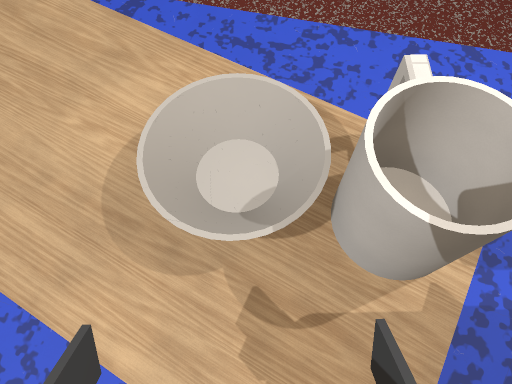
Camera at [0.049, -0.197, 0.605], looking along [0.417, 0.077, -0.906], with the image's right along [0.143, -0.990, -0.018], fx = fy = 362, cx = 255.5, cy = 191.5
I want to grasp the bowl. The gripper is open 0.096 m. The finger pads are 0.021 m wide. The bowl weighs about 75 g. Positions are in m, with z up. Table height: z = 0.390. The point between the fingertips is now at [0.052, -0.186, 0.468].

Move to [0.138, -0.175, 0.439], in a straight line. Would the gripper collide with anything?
Yes

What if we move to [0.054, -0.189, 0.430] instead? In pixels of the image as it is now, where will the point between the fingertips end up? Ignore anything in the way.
[247, 346]

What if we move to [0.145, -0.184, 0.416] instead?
[263, 178]

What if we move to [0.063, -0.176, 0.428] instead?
[222, 320]

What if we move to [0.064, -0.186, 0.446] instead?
[242, 316]
